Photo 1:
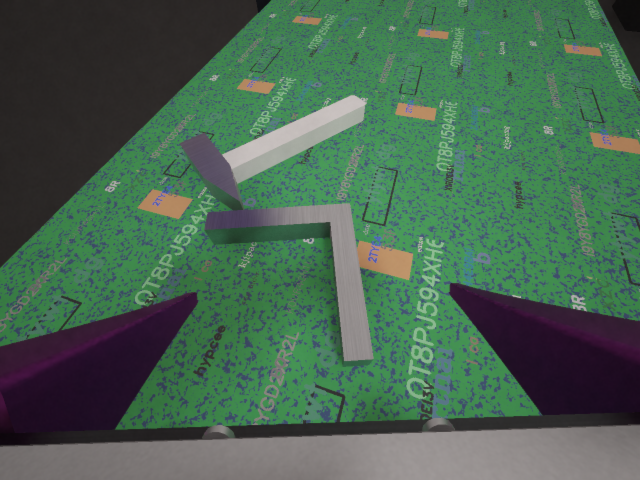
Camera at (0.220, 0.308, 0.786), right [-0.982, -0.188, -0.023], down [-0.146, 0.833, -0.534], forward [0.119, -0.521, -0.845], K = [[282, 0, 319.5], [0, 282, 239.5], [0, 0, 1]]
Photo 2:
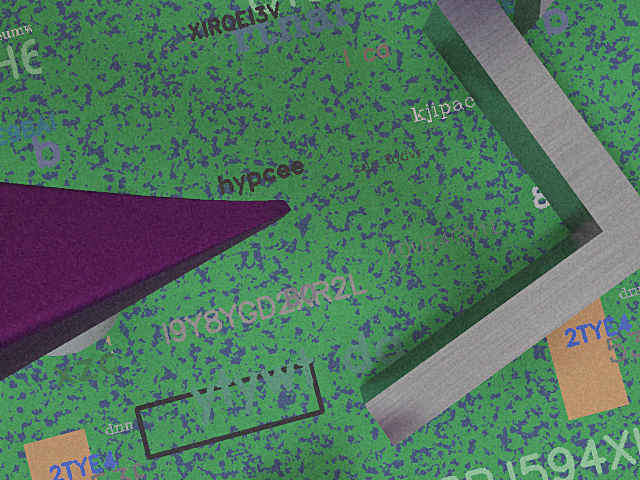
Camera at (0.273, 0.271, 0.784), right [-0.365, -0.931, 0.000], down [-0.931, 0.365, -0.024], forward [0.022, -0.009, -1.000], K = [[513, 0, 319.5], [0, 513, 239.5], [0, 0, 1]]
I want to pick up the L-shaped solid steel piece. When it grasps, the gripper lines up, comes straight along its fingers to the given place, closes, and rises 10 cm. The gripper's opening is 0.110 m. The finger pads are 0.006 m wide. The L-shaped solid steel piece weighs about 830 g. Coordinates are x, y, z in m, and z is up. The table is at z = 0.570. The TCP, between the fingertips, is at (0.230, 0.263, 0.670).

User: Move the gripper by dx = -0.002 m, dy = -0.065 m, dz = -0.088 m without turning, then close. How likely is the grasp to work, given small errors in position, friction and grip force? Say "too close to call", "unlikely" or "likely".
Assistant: likely

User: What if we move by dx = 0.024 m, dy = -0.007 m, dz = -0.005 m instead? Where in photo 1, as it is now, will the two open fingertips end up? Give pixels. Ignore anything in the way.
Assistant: (159, 278) and (391, 270)

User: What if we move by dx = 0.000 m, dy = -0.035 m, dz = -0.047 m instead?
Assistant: (248, 273) and (419, 267)

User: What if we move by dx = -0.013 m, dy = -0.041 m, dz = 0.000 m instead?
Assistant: (254, 225) and (471, 217)

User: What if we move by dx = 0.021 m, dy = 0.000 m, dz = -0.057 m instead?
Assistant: (202, 325) and (380, 319)

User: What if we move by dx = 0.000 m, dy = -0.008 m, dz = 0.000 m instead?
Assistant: (204, 279) and (448, 271)

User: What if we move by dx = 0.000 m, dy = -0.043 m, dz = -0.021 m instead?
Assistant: (242, 241) and (432, 234)

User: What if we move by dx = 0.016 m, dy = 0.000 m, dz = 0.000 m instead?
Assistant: (163, 291) and (412, 282)
